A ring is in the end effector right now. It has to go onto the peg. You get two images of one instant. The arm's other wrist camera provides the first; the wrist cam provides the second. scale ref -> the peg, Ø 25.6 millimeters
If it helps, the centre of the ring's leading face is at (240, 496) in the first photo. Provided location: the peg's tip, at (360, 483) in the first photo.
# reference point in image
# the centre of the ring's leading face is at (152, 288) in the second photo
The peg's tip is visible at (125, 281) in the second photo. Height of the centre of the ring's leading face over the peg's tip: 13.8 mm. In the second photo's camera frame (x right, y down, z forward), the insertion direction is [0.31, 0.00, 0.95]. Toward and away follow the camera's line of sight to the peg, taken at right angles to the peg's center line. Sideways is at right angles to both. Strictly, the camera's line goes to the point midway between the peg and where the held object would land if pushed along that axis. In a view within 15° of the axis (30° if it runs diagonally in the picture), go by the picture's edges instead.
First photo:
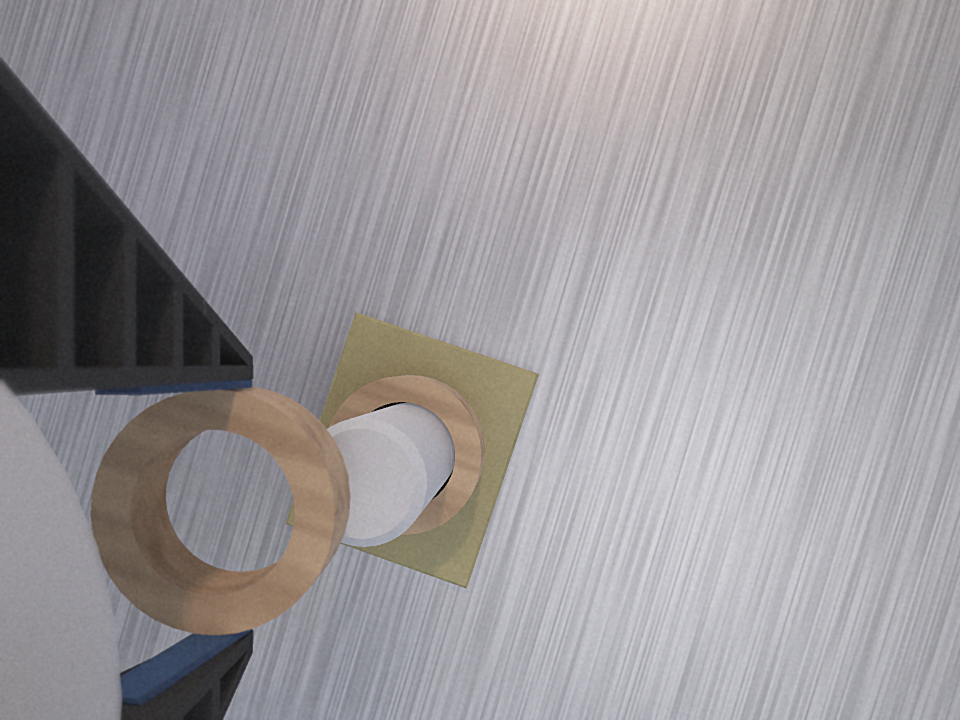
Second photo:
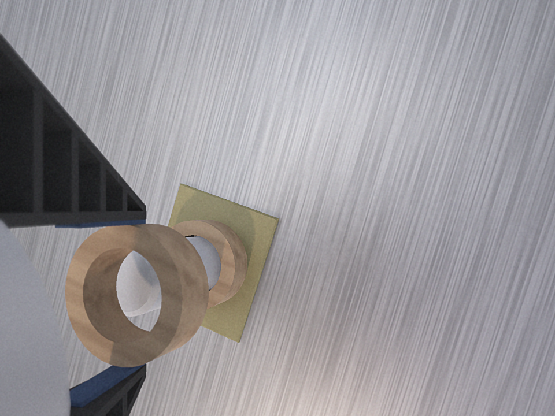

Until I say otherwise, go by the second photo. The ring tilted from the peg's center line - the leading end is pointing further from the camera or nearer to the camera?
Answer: Nearer
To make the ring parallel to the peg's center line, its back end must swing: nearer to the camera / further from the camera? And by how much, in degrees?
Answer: 2° nearer
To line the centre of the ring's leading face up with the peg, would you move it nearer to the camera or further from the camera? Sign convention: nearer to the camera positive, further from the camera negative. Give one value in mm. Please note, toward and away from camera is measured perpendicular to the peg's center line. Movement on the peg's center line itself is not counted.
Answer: -19
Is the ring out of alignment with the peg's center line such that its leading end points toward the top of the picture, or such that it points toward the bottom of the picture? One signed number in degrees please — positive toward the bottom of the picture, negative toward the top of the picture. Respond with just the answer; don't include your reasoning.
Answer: 1
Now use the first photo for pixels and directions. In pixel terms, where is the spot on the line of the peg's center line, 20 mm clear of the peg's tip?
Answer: (336, 500)
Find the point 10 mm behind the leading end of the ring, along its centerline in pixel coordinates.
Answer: (222, 506)
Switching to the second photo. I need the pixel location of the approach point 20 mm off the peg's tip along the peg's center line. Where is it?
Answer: (87, 290)
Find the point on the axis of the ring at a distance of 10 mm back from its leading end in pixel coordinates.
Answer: (132, 293)
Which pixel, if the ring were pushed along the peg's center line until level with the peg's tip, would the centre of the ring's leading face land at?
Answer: (174, 282)
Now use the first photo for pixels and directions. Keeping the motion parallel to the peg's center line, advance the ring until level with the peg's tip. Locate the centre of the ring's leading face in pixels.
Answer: (264, 485)
